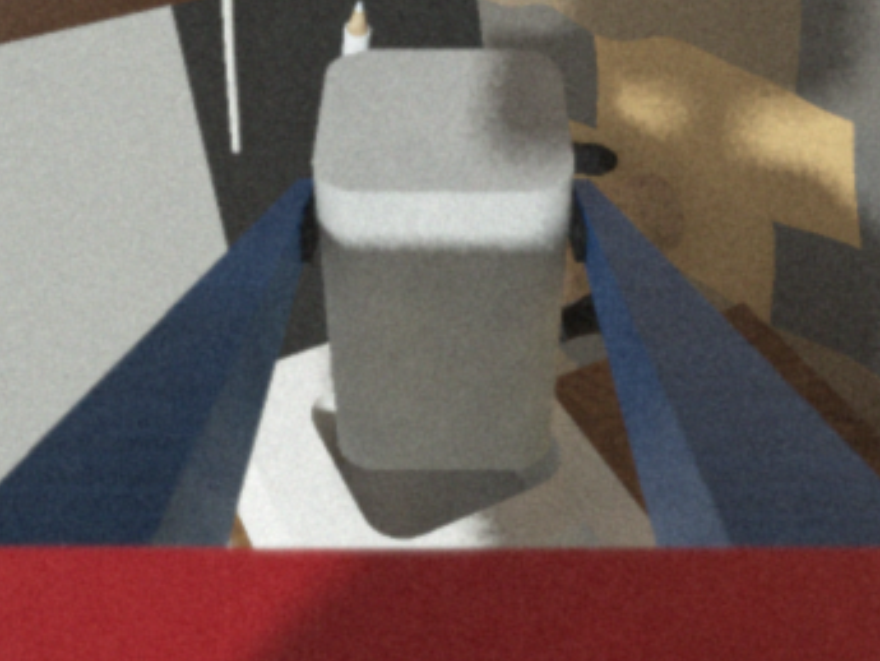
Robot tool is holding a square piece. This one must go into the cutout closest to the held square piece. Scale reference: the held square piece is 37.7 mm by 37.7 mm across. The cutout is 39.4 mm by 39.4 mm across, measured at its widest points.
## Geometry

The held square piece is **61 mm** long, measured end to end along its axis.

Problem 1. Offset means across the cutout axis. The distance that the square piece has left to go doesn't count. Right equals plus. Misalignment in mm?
2.0 mm
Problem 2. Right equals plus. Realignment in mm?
-2.0 mm
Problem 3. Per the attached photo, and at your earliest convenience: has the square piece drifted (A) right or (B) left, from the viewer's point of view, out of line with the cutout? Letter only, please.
A
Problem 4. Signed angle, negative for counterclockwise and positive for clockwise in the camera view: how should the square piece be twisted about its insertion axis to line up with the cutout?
-27.2°
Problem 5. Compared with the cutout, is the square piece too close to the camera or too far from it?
Too far
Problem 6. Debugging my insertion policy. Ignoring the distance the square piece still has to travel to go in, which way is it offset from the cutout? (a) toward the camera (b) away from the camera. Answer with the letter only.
b
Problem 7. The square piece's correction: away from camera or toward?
Toward the camera.
